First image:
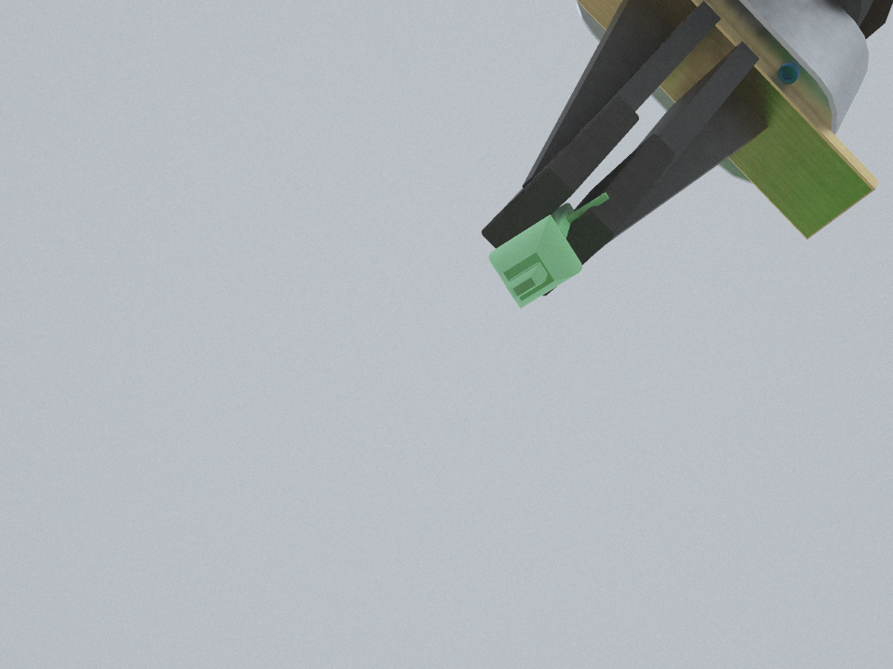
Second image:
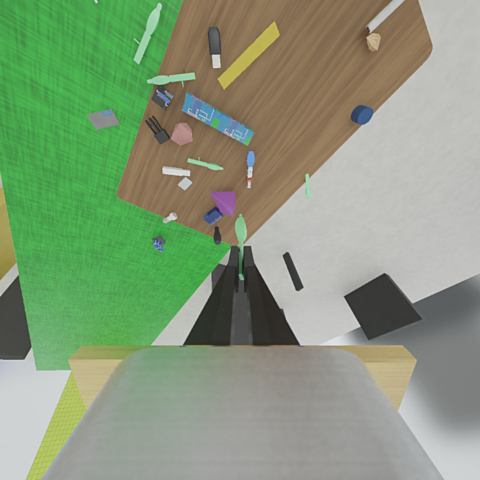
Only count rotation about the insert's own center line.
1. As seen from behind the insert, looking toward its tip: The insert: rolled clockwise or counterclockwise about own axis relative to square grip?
counterclockwise
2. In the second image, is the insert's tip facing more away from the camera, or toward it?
away
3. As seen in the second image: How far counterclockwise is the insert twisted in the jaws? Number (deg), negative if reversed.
12
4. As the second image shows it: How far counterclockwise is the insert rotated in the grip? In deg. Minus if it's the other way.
12
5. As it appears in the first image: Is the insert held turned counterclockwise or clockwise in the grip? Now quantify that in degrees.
clockwise, 12 degrees
